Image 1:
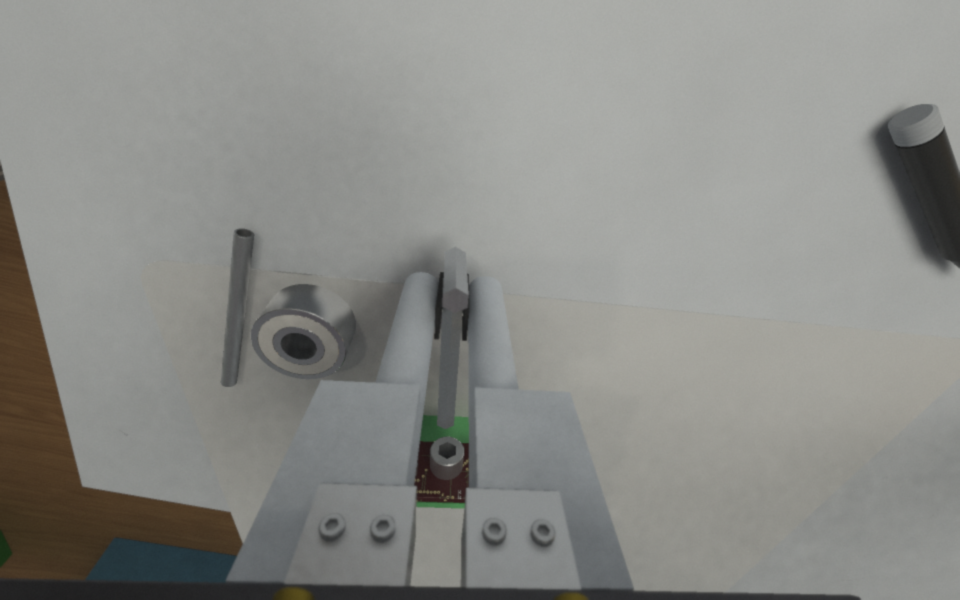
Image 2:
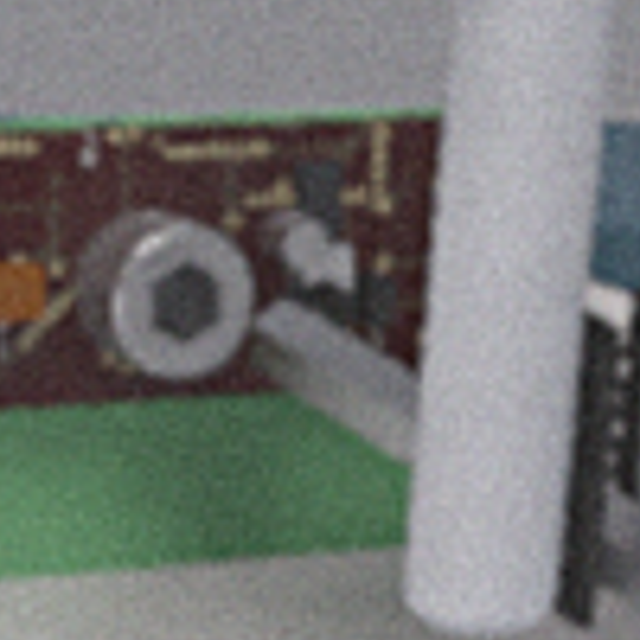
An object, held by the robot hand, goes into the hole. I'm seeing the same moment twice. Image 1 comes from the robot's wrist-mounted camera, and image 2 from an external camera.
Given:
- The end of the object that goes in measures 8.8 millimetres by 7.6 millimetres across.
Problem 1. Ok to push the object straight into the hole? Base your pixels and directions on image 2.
No. Swing the object's back end 4 deg up in the image, pivoting on its tip. Move the object 1.7 mm towards the camera. Then guide it straight in.
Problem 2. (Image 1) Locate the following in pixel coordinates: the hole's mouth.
(447, 450)
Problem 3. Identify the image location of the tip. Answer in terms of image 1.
(445, 422)
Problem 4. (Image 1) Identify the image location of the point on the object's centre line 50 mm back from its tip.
(451, 331)
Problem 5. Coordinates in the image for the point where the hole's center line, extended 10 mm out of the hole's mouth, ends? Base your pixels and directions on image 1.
(448, 437)
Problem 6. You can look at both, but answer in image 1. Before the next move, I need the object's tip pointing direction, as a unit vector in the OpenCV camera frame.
[-0.08, 0.87, 0.48]
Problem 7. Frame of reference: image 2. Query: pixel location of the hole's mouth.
(186, 303)
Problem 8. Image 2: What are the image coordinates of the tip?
(280, 339)
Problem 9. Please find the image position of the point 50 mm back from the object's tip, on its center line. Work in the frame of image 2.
(515, 481)
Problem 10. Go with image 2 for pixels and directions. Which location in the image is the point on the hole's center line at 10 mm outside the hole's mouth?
(225, 319)
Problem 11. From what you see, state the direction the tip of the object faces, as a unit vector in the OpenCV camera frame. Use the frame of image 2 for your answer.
[-0.41, -0.34, 0.84]
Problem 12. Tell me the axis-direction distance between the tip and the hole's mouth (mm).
19.7 mm
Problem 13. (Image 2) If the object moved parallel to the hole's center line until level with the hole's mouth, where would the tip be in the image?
(200, 305)
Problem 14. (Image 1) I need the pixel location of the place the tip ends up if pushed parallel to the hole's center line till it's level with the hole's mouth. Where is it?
(443, 449)
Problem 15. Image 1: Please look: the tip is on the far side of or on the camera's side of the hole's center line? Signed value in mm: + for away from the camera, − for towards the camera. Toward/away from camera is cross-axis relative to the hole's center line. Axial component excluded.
0.3
